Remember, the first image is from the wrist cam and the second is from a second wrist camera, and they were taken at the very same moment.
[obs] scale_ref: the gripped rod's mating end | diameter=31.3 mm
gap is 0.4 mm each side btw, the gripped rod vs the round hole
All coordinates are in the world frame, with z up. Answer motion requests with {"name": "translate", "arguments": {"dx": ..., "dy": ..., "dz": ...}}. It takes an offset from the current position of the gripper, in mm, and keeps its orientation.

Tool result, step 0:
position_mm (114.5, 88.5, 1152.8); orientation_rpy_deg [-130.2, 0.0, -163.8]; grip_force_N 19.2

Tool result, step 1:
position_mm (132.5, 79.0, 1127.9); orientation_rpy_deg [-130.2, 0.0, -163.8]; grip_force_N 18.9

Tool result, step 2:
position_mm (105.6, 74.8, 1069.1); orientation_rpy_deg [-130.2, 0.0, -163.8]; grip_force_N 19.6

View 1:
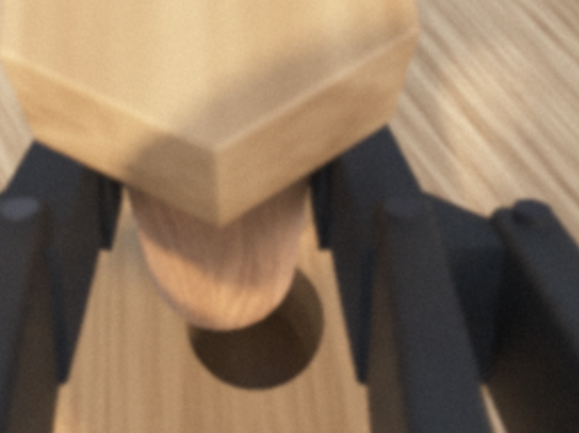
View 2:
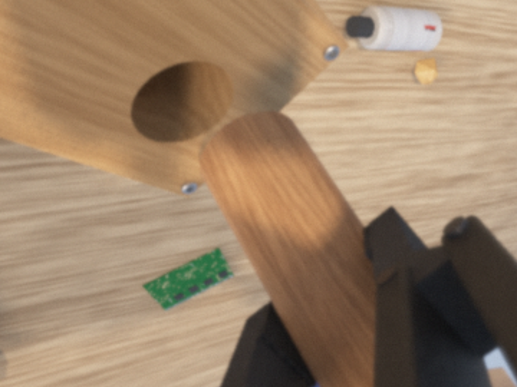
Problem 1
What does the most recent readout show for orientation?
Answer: [-130.2, 0.0, -163.8]

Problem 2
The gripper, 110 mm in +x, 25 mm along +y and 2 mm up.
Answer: {"name": "translate", "arguments": {"dx": 110.0, "dy": 25.0, "dz": 2.0}}
